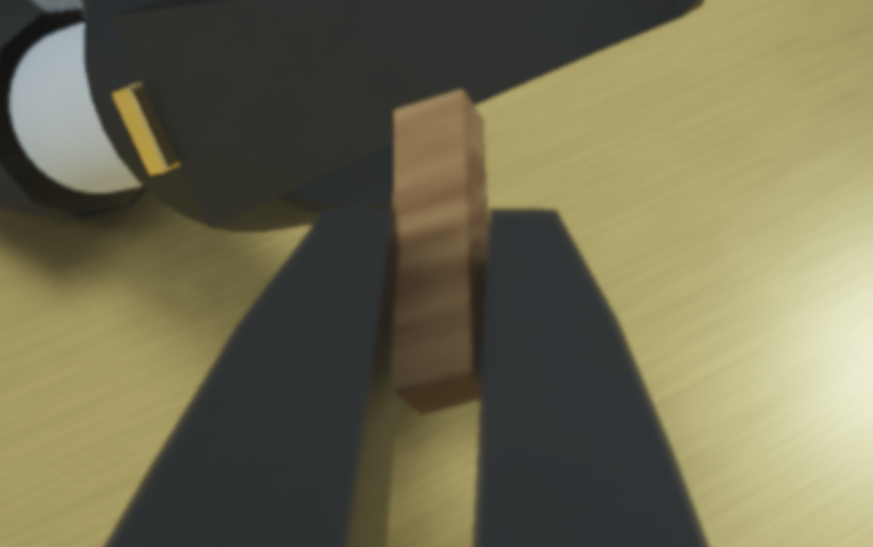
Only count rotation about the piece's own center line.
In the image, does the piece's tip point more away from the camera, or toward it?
Away

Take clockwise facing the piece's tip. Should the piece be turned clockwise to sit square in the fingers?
No

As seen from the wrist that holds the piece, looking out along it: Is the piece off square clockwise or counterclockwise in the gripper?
Counterclockwise
